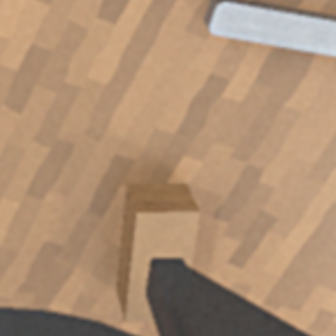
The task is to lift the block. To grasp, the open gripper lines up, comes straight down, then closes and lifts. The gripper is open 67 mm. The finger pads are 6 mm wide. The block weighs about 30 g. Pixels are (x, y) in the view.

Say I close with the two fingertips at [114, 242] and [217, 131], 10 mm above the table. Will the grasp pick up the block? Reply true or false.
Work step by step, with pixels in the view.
Way in: clear.
The fingers overlap it by 12 mm from their tips.
They meet a corner or a slope.
That's too steep for friction to hold.
Answer: false
